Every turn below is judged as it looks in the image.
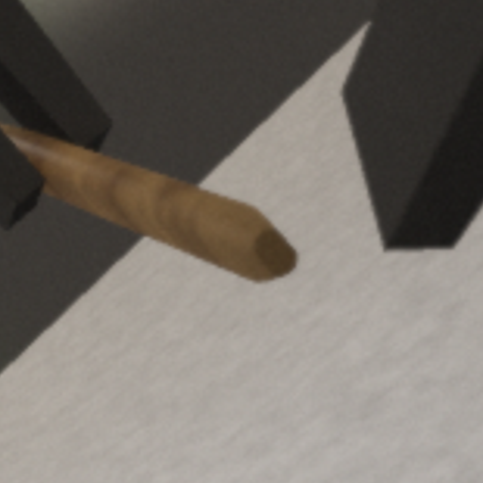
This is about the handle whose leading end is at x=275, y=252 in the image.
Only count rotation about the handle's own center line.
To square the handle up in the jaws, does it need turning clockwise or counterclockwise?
Clockwise

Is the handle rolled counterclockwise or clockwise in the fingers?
Counterclockwise
